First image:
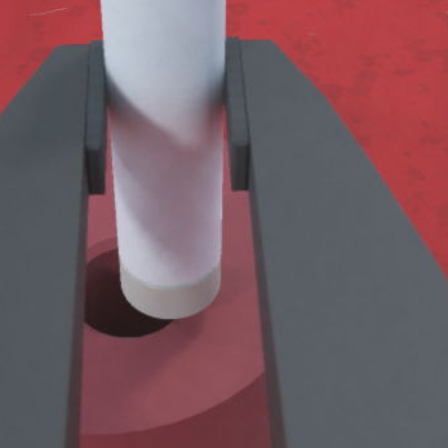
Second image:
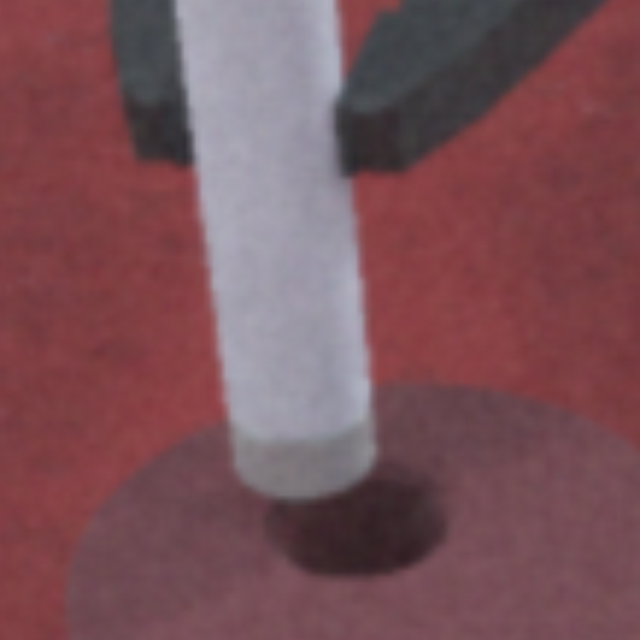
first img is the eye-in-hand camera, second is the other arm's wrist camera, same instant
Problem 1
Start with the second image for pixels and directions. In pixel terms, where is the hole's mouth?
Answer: (360, 518)
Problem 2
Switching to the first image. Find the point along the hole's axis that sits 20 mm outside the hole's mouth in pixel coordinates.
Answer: (124, 208)
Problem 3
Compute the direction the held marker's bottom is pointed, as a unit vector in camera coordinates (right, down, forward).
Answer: [0.02, 0.73, 0.69]
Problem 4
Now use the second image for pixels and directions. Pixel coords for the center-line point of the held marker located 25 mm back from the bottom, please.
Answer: (287, 289)
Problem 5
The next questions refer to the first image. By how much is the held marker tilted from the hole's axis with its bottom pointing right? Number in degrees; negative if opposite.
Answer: 0
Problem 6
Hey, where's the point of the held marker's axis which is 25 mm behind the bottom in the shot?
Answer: (168, 182)
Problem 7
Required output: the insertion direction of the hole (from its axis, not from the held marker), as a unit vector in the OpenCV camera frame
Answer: [0.02, 0.73, 0.69]
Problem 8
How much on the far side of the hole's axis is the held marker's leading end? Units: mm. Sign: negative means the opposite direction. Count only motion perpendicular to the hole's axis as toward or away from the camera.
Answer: -4.0
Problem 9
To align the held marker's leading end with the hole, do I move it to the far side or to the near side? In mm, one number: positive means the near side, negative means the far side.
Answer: -4.0
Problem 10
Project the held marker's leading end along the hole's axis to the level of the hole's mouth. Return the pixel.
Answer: (171, 301)
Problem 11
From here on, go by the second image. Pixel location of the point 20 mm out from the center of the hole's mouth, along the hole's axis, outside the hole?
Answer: (347, 382)
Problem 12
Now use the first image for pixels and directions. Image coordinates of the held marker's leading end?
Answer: (170, 282)
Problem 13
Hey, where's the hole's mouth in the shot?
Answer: (129, 285)
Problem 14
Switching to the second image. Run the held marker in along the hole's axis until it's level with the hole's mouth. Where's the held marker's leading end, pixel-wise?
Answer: (309, 495)
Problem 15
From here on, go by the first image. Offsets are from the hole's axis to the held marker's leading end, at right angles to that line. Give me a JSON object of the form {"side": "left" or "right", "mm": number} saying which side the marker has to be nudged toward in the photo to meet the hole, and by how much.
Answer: {"side": "left", "mm": 7.3}
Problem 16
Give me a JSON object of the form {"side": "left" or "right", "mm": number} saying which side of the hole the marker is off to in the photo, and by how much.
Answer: {"side": "right", "mm": 7.3}
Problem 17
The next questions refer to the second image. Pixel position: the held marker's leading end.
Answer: (306, 463)
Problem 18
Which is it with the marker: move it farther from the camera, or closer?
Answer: Move it closer to the camera, 5.8 mm.
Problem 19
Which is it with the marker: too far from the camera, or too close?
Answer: Too far from the camera, 5.8 mm.
